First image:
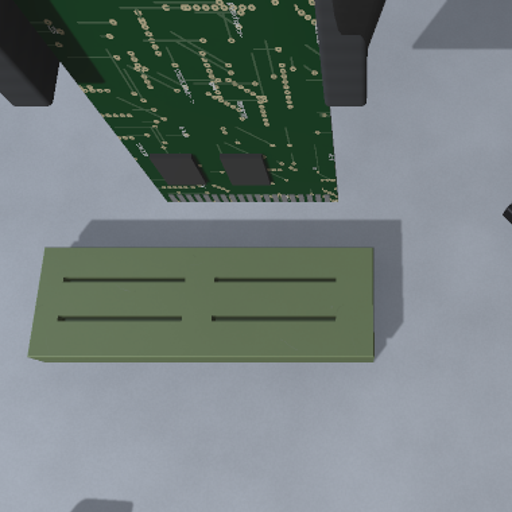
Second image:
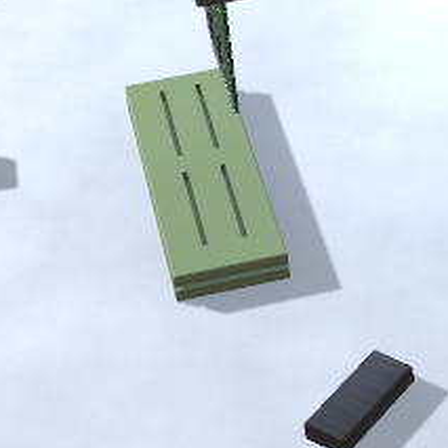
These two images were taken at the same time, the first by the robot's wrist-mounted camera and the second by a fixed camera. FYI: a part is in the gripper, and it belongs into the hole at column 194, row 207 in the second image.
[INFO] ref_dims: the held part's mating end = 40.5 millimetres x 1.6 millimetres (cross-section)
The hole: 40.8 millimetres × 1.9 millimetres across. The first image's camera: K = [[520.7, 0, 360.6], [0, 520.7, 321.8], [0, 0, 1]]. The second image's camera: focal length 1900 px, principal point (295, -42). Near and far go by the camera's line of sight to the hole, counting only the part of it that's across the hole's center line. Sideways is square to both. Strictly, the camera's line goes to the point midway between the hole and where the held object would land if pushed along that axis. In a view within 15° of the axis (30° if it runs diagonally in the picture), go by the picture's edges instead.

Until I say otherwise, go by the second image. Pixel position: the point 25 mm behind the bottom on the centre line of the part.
(217, 14)

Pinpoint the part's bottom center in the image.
(225, 78)

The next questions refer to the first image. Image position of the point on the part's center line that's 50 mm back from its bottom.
(184, 36)

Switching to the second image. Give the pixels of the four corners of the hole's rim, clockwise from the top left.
(181, 172), (187, 171), (208, 244), (202, 245)

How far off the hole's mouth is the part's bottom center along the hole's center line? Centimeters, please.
5.2 cm

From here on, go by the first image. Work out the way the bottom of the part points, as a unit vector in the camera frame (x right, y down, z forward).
[0.00, 0.25, 0.97]

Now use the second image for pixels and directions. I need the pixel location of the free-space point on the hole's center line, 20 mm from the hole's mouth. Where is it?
(188, 161)

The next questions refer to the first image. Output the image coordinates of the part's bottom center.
(253, 199)

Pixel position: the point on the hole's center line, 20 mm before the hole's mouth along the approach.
(262, 300)

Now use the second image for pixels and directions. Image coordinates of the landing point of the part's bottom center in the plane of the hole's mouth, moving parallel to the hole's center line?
(240, 203)

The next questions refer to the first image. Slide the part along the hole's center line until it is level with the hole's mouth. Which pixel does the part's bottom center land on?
(284, 273)

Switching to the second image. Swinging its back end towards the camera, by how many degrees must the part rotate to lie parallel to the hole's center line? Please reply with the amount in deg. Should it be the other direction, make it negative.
0

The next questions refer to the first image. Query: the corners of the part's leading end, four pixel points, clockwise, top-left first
(169, 196), (337, 196), (337, 202), (168, 202)

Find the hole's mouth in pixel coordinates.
(273, 318)

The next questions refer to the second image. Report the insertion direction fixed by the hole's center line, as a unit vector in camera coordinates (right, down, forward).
[0.08, 0.85, 0.52]
